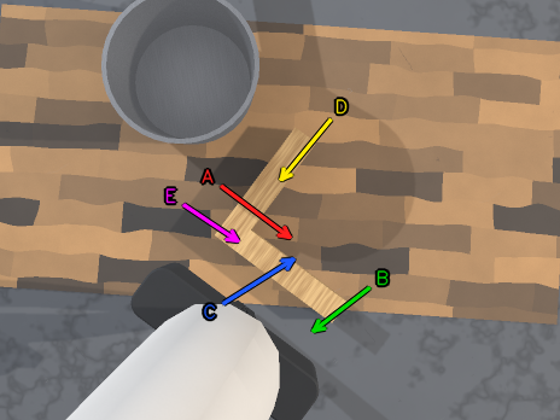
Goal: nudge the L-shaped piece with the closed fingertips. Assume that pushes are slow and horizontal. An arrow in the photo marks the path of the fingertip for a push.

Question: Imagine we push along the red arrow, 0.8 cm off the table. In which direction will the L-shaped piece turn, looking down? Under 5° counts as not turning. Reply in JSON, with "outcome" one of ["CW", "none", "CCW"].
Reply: {"outcome": "none"}
